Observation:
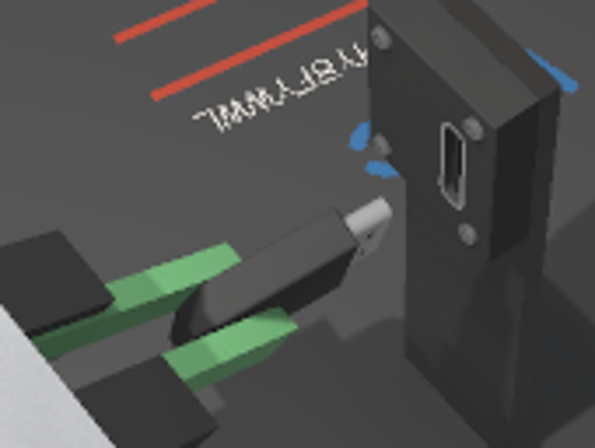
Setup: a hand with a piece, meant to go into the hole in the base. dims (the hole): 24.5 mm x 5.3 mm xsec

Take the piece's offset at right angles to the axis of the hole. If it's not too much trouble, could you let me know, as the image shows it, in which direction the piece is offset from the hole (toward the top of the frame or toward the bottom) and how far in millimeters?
Toward the bottom of the frame, 1.2 mm
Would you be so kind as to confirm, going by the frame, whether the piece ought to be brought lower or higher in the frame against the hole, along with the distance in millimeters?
Higher, 1.2 mm
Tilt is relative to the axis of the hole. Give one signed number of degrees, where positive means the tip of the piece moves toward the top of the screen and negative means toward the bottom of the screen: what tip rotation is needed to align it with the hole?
4
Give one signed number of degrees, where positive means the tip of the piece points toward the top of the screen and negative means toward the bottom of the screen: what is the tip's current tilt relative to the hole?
-4
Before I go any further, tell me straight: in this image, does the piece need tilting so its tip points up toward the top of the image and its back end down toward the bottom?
Yes
